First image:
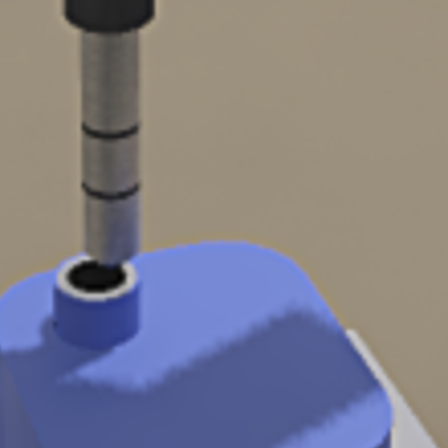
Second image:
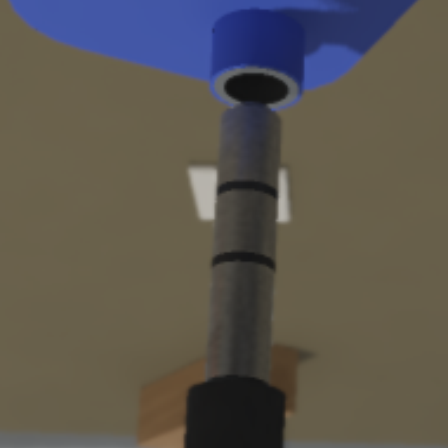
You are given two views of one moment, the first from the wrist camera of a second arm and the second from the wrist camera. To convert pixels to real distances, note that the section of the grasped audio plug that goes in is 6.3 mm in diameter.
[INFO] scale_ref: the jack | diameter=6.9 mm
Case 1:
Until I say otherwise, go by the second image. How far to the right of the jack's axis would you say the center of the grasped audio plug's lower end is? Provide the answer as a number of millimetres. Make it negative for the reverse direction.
-0.4
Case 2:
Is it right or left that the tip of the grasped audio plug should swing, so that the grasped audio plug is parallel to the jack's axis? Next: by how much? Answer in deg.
0.1 degrees right
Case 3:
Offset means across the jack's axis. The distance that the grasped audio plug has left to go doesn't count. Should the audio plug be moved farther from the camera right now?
Yes
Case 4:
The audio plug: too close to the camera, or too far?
Too close
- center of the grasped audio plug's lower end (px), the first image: (112, 254)
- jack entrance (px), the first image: (96, 276)
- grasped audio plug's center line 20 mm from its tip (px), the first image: (110, 96)
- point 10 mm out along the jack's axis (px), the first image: (95, 200)
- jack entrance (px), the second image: (256, 88)
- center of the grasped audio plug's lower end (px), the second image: (251, 112)
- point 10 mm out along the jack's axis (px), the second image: (251, 176)
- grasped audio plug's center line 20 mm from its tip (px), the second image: (241, 296)
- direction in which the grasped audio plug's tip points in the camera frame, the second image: [0.03, -0.97, 0.24]
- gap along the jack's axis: 4.0 mm
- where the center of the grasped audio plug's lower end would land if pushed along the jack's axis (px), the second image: (253, 76)
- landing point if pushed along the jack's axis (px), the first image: (112, 285)
